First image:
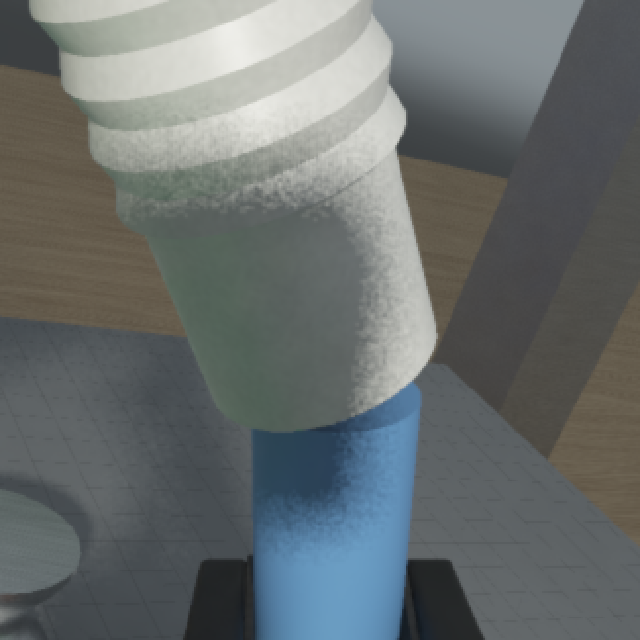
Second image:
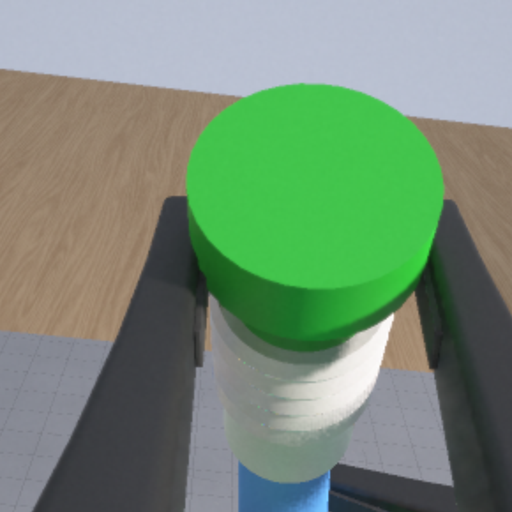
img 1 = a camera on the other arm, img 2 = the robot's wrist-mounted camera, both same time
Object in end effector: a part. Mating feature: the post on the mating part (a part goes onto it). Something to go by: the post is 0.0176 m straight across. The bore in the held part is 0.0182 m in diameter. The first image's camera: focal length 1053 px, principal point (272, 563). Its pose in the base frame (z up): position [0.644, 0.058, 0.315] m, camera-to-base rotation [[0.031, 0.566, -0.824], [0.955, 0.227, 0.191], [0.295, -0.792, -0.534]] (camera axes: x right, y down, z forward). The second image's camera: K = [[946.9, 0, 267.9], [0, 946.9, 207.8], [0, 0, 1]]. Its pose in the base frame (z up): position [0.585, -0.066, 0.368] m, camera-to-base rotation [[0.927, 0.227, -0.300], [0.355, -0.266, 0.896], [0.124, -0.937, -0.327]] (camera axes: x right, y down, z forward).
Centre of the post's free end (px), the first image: (336, 393)
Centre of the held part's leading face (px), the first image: (322, 359)
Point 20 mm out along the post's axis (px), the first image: (343, 196)
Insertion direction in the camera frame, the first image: [0.00, 0.82, 0.57]
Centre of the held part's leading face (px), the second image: (288, 420)
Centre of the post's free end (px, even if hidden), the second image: (285, 428)
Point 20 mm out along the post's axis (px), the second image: (288, 349)
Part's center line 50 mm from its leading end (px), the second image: (304, 275)
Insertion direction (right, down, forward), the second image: [-0.01, 0.82, 0.58]
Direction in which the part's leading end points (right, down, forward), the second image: [-0.03, 0.58, 0.81]
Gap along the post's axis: 4.2 mm
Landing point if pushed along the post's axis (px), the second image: (287, 436)
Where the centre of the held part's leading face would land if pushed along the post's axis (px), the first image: (320, 397)
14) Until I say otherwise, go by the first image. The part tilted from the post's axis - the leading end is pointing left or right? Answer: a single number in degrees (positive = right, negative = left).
17
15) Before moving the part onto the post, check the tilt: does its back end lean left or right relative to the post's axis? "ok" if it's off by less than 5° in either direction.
Left
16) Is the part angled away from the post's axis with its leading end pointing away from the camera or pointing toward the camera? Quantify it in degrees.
Away, 10°
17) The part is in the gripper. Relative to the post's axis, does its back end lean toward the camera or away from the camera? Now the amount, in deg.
Toward, 10°
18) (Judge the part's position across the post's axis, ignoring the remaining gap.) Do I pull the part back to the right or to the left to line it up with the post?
right
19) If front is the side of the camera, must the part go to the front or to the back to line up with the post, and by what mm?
To the back, 1.2 mm.
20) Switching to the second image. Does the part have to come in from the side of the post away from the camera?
No
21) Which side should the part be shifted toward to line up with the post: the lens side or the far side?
the far side
